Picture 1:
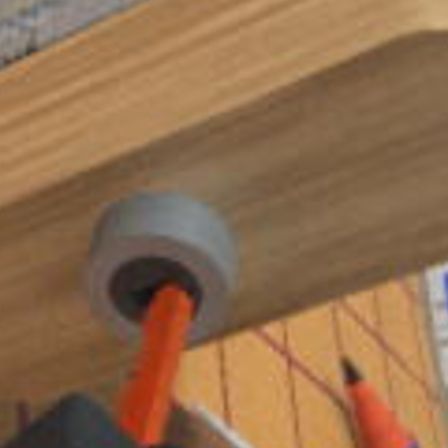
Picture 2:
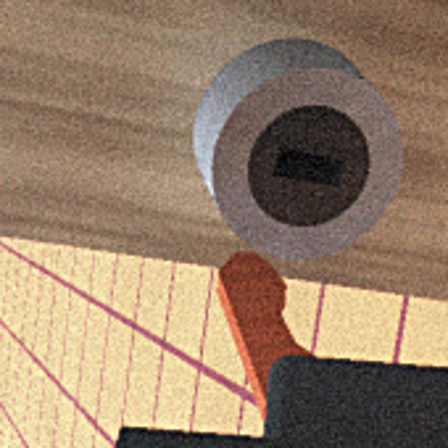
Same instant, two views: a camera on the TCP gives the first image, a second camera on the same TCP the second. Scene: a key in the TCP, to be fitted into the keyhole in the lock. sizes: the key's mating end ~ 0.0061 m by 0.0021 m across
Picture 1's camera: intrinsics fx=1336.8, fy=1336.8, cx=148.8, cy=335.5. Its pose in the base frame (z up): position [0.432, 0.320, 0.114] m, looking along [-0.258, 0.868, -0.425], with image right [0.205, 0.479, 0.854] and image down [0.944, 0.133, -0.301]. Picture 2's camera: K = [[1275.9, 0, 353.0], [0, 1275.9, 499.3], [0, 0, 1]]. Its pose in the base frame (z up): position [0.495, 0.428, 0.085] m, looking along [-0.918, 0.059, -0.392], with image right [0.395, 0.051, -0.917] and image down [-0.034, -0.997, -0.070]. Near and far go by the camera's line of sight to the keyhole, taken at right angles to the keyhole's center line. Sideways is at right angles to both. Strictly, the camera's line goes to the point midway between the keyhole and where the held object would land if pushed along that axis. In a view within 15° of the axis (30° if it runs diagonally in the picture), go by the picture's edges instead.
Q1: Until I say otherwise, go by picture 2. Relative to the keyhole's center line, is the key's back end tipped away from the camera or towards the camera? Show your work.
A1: If it were straight, the key would be seen about 28° from end-on
It's seen about 32° from end-on
Its back end leans 32 - 28 = 4° away from the camera, so its tip points towards the camera
Final answer: away
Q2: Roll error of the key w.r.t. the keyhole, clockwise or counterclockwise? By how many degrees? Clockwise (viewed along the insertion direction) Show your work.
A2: Across its tip, its midline runs from (234, 263) to (254, 262)
Matched to the keyhole, that would run from (234, 261) to (254, 264)
So it's rolled about 12° counterclockwise
Final answer: counterclockwise, 12°
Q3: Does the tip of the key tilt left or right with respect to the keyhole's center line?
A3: right
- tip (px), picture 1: (171, 292)
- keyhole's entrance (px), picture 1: (155, 292)
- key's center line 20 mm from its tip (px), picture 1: (142, 406)
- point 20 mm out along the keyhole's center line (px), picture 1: (134, 404)
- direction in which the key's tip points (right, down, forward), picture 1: [0.17, -0.62, 0.77]
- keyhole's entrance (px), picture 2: (309, 167)
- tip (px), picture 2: (244, 262)
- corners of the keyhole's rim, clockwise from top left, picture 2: (279, 147), (345, 160), (337, 187), (272, 175)
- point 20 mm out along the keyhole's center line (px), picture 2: (371, 258)
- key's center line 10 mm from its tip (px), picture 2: (268, 322)
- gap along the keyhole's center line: 10.2 mm
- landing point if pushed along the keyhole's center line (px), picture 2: (221, 216)
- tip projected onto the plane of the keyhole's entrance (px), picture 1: (181, 238)
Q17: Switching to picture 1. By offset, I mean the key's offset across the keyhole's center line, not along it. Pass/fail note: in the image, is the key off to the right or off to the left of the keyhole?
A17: Off to the right
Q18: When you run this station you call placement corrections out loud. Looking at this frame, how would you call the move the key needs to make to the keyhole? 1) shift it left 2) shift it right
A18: 1
